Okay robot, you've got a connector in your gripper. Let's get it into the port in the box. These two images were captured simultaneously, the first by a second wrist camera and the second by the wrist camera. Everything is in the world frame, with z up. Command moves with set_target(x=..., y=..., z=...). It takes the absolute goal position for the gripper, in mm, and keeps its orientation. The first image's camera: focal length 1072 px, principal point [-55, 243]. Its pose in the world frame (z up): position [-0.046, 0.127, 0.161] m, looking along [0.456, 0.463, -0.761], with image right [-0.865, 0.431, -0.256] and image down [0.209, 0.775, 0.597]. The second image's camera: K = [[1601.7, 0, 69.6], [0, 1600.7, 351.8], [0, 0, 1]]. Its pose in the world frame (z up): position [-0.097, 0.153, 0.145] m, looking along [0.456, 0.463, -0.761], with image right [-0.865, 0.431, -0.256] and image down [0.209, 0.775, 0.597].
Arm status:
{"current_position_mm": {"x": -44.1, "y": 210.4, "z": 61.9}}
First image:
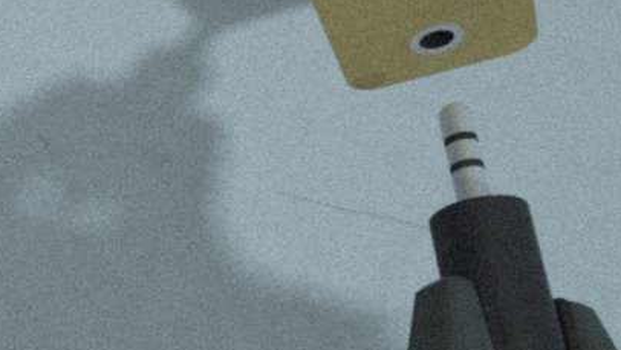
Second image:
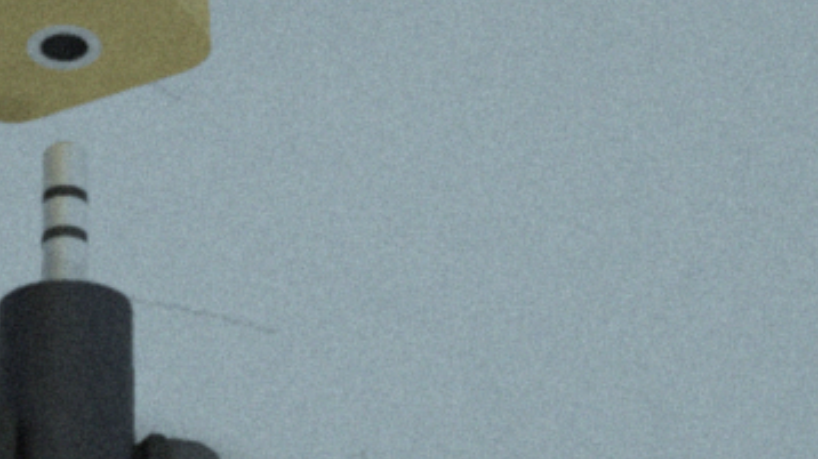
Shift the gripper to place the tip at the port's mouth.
set_target(x=-44.0, y=205.4, z=53.6)
